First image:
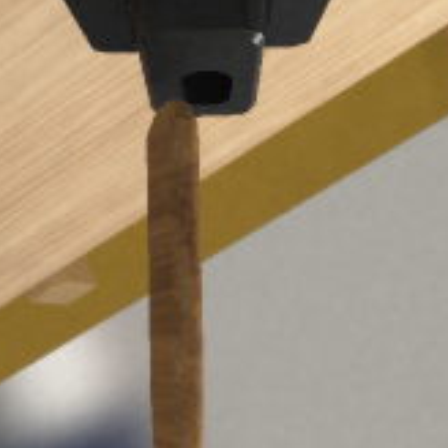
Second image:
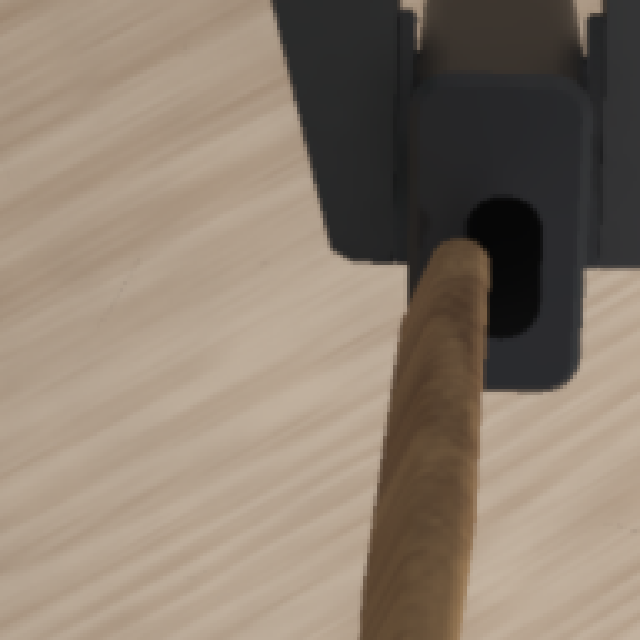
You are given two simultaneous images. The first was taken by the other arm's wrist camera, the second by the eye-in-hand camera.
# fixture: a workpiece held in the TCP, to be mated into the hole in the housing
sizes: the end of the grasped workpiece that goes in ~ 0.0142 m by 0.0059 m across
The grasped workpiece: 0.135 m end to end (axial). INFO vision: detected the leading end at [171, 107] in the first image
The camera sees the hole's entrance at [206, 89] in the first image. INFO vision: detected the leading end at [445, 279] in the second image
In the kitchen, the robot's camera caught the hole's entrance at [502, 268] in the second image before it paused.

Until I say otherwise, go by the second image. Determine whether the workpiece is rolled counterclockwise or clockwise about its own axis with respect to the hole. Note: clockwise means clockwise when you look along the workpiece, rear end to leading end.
Clockwise
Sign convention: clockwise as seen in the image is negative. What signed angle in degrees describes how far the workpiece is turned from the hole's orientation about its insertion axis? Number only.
-23
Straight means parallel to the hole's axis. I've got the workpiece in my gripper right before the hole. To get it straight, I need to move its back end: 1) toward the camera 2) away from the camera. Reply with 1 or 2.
1
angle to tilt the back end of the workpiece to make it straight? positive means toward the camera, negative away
+2°
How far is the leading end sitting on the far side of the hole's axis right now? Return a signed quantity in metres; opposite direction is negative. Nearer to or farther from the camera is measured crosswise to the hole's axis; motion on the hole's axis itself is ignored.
0.0002
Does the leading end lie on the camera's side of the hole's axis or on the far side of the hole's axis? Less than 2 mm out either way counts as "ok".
ok
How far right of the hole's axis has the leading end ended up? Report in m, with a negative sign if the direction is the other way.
-0.0060
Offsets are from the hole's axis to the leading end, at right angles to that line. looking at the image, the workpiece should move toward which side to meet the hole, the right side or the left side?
the right side
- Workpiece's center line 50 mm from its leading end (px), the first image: [176, 406]
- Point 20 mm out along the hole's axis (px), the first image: [210, 205]
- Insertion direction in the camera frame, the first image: [-0.04, -0.99, 0.13]
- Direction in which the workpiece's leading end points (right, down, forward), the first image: [-0.02, -1.00, 0.09]
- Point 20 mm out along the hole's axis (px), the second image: [502, 356]
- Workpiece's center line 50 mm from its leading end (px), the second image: [416, 570]
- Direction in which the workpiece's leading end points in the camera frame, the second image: [0.06, -0.41, 0.91]
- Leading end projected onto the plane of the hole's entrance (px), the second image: [446, 268]
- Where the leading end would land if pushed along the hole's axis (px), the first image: [170, 90]
